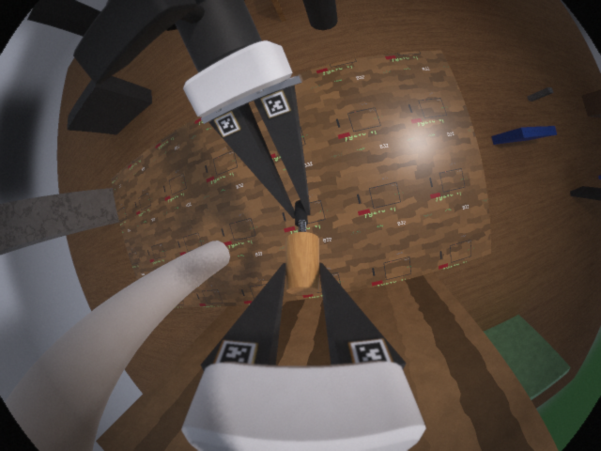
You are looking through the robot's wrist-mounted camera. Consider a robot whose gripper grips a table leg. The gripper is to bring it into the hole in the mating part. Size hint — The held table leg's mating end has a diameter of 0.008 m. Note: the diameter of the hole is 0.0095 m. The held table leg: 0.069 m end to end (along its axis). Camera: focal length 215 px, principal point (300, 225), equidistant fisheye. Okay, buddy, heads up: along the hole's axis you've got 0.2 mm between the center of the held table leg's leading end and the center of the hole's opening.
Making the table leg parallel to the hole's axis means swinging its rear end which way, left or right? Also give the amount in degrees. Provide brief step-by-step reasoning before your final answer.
Leading end at (302, 221)
50 mm back along its center line: (302, 270)
If it were straight, that would be at (302, 270)
The difference has a component of 0.0 px right
At about 1.15 px/mm, that's 0.0 / 1.15 = 0.0 mm
Its rear end leans asin(0.0 / 50) = 0° that way
So: 0°

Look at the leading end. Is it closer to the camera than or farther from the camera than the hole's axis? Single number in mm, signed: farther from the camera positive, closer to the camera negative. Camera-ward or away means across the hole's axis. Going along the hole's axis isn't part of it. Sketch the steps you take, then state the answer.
Leading end at (302, 221), hole at (301, 223)
Gap along the axis ≈ 0.2 mm
Pushed straight in, it lands at (302, 221)
Its miss has a component of 2.1 px closer to the camera
Scale that way ≈ 0.55 px/mm
Offset = 2.1 / 0.55 = 3.8 mm
So: -3.8

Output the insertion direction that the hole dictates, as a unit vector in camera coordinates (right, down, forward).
[0.00, -0.85, 0.53]

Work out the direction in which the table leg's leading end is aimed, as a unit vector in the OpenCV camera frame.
[0.00, -0.85, 0.53]
